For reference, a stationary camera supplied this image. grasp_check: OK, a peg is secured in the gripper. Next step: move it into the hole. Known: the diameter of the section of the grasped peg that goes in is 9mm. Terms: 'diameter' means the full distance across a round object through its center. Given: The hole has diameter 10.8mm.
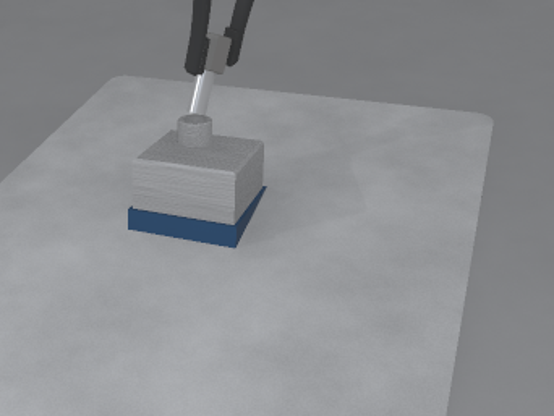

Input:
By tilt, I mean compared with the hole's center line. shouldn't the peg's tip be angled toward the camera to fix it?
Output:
no

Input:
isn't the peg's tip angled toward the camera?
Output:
yes

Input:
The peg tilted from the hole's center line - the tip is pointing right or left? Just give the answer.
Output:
left

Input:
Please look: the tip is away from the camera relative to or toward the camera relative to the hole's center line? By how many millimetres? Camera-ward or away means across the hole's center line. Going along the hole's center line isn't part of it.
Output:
Can't tell exactly from this view: somewhere between 3.0 mm toward and 8.0 mm away. I'd look again from closer, or from another side.

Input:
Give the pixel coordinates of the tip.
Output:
(196, 113)

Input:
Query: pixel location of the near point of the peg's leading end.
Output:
(196, 113)

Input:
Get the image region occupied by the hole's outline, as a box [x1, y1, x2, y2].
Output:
[183, 115, 206, 122]

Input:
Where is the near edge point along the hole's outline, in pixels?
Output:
(194, 122)

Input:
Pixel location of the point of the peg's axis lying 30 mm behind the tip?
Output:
(210, 51)

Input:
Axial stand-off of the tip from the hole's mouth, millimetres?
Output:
1.8 mm
